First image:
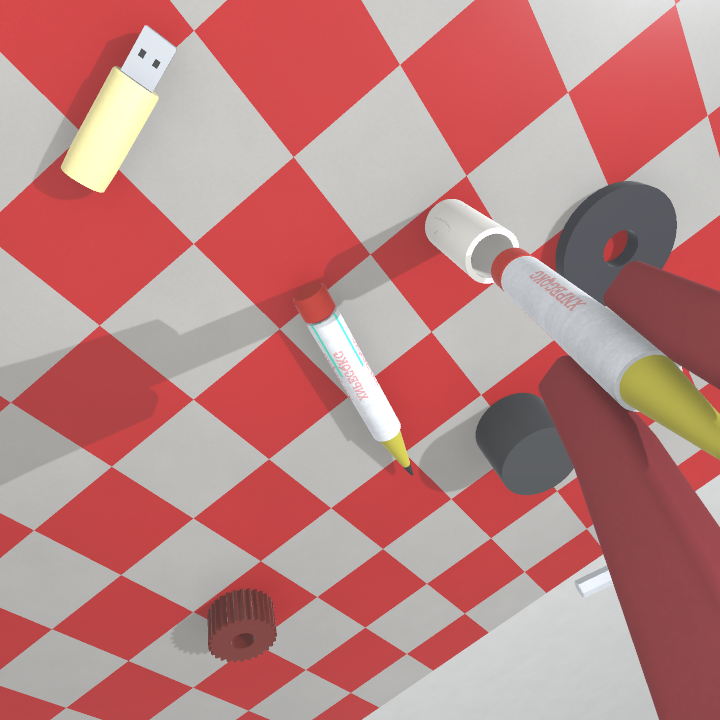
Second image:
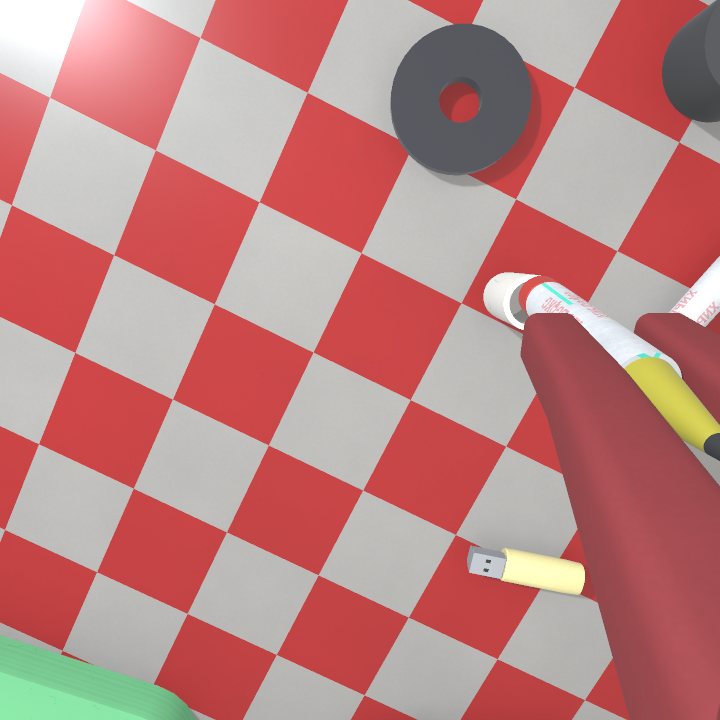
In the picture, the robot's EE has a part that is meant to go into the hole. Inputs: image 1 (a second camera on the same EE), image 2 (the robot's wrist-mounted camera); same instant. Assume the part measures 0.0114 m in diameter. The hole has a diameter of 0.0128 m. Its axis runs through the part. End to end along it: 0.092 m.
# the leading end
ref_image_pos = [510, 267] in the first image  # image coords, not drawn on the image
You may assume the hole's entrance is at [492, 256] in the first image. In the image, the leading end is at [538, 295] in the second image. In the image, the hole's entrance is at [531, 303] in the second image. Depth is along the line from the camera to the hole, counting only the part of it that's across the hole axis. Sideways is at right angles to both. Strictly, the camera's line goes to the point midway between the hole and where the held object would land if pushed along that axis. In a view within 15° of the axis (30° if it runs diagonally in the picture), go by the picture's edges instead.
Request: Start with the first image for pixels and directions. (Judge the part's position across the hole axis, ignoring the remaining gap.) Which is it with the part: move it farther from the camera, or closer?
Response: Move it closer to the camera, 2.5 mm.

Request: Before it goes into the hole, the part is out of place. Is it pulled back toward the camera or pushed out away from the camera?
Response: Pushed out
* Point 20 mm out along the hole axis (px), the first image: [528, 283]

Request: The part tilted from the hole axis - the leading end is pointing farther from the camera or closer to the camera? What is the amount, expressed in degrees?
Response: Farther, 9°

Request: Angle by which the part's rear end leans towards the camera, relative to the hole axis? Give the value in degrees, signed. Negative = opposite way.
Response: 9
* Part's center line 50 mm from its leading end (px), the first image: [602, 343]
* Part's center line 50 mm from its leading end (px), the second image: [609, 354]
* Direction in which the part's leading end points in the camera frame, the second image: [0.03, -0.33, 0.94]
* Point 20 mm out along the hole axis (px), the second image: [553, 309]
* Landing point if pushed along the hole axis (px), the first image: [499, 259]
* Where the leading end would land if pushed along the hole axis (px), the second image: [532, 294]
